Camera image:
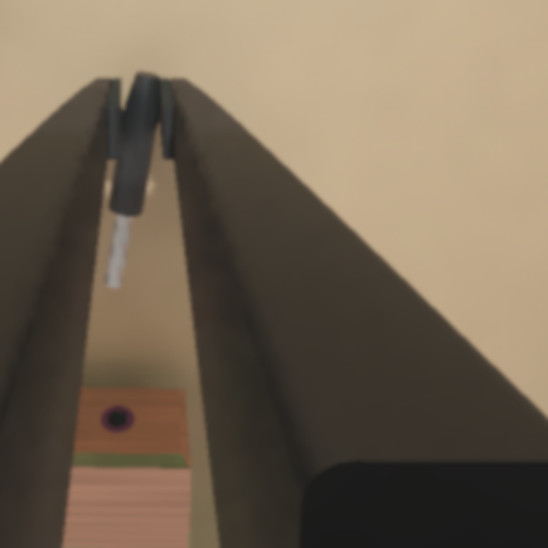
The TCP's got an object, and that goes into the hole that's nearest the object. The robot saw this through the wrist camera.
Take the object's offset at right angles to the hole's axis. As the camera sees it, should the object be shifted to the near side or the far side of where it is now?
the near side
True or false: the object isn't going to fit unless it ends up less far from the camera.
True
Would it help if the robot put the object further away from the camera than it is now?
No
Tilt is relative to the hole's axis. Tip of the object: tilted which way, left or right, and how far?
9° to the left
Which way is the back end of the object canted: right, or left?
It's canted right.
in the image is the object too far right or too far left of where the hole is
too far left
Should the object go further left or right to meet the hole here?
right
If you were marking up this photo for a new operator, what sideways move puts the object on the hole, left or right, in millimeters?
Right, 1 mm
